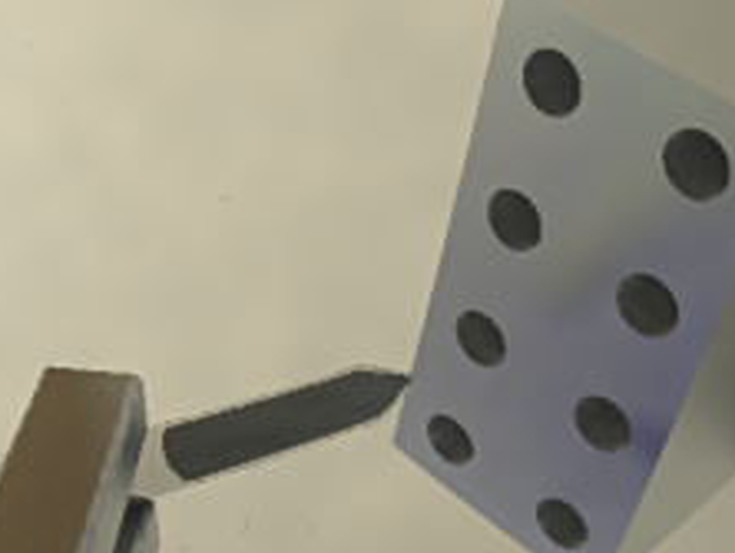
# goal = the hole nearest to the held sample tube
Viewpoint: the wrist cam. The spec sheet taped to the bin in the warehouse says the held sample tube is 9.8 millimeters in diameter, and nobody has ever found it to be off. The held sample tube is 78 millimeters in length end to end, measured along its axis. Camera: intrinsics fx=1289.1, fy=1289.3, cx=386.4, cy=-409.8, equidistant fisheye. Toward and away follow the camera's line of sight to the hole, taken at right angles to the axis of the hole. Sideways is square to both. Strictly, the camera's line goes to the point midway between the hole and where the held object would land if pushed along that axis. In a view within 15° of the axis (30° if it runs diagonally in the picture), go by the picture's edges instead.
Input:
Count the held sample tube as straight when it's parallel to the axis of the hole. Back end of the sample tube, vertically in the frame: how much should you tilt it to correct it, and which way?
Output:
7.0°, down
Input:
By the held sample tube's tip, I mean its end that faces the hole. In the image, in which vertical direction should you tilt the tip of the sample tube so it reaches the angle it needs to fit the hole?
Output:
Up
